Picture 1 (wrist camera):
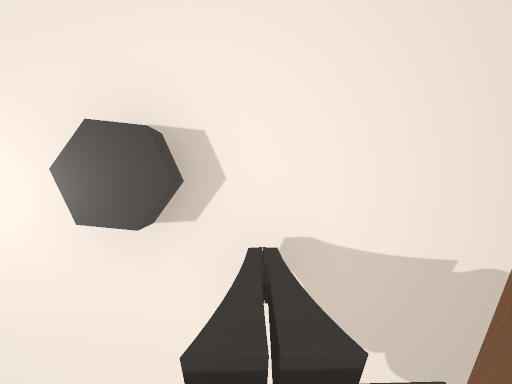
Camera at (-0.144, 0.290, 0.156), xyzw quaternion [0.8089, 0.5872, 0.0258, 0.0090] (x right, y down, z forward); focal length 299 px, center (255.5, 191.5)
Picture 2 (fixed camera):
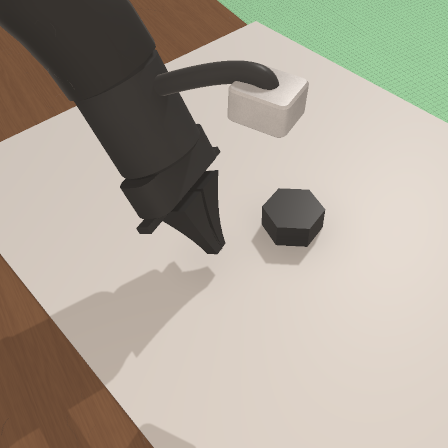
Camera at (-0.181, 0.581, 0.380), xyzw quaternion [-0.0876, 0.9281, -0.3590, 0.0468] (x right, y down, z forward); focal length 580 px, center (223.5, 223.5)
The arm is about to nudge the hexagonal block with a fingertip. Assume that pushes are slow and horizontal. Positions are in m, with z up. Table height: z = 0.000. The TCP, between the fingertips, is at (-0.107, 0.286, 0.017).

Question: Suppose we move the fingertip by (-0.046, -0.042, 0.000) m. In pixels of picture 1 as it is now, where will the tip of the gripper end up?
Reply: (145, 191)

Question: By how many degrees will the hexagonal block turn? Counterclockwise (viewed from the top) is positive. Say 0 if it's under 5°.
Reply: 0
